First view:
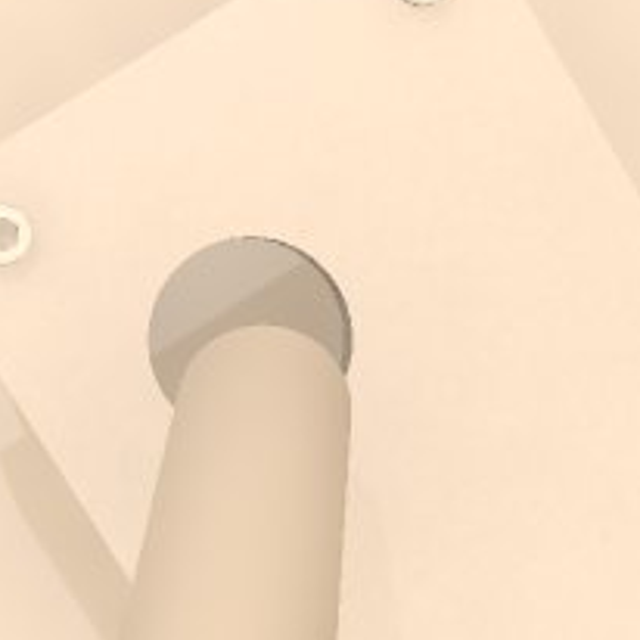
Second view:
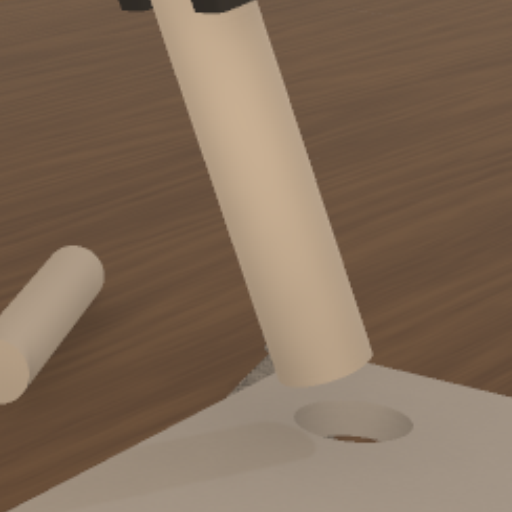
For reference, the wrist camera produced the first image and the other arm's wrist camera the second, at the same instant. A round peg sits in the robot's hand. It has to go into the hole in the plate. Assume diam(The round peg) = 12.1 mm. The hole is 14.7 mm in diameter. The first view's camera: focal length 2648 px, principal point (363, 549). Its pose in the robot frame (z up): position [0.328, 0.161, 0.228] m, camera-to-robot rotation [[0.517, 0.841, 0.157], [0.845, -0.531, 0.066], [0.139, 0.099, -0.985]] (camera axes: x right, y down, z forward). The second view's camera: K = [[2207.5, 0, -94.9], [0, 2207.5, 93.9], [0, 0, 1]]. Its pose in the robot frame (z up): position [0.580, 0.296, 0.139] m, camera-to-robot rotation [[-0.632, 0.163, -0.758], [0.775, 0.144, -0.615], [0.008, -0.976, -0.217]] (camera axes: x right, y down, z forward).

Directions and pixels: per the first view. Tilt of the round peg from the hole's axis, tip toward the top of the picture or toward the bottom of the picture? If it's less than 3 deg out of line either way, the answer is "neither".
up

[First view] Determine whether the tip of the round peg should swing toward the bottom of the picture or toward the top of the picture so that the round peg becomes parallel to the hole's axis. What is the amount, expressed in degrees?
down, 18 deg

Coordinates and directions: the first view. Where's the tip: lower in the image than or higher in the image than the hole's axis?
lower

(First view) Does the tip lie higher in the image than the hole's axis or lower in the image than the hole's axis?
lower

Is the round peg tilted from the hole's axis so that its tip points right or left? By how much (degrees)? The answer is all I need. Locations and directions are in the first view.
right, 9 deg

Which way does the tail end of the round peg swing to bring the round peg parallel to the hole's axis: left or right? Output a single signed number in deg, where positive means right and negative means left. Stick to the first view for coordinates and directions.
9

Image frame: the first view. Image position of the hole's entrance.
(250, 340)

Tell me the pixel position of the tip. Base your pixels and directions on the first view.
(264, 408)

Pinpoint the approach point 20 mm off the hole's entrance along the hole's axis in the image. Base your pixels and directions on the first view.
(281, 346)

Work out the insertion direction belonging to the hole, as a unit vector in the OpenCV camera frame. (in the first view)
[-0.14, -0.10, 0.99]

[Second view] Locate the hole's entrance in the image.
(353, 420)

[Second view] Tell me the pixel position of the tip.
(325, 365)

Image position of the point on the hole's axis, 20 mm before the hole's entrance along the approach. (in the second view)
(361, 268)

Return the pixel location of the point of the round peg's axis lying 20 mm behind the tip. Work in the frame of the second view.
(276, 218)

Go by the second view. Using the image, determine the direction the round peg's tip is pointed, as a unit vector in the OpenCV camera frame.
[0.33, 0.93, 0.17]

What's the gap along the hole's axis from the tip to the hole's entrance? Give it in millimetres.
8 mm

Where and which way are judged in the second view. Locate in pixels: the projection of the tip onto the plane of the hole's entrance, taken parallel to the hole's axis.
(322, 425)

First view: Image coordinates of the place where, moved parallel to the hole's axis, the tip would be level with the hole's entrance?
(253, 403)
